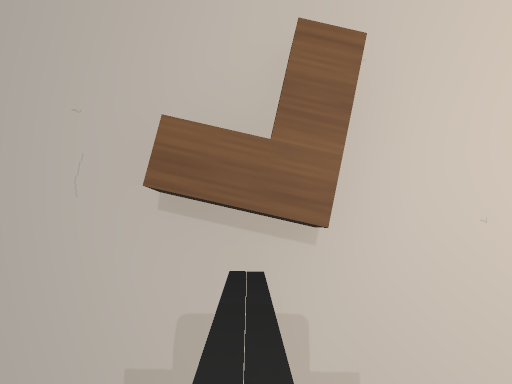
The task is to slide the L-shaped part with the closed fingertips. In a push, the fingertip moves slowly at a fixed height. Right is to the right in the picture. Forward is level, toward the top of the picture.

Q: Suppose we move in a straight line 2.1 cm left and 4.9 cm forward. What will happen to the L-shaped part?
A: It slides, and turns clockwise by about 25° (seen from above).
